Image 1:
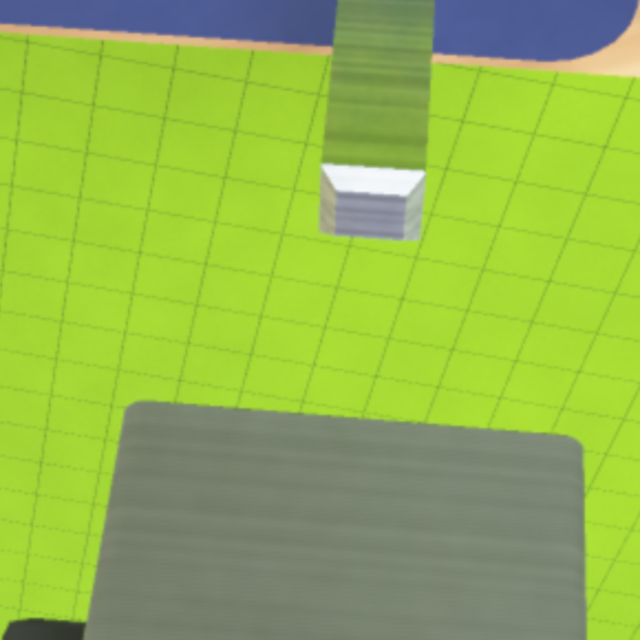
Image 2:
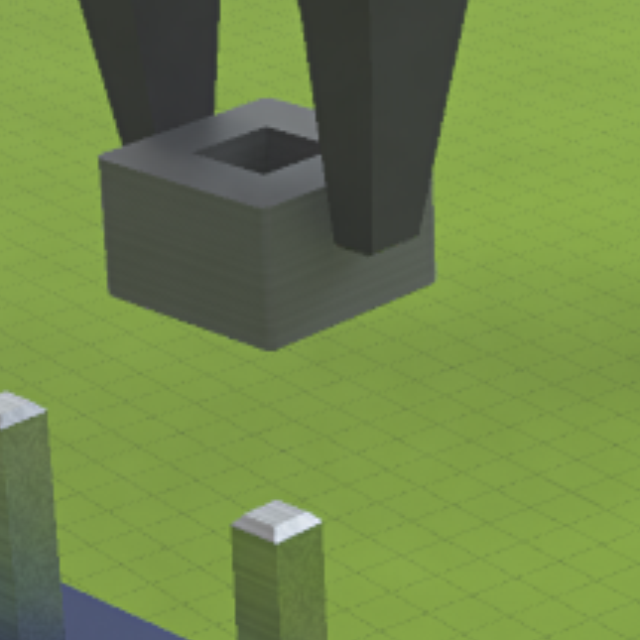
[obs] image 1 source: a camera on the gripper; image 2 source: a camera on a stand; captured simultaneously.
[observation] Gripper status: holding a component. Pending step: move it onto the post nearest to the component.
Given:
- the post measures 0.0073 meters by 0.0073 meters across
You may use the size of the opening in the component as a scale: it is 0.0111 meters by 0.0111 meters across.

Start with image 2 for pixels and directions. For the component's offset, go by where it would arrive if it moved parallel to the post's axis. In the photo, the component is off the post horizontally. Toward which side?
The right side
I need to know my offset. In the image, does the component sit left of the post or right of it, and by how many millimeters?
Right of it, 1 mm
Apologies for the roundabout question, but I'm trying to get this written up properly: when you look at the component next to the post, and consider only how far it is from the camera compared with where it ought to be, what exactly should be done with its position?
Move it closer to the camera
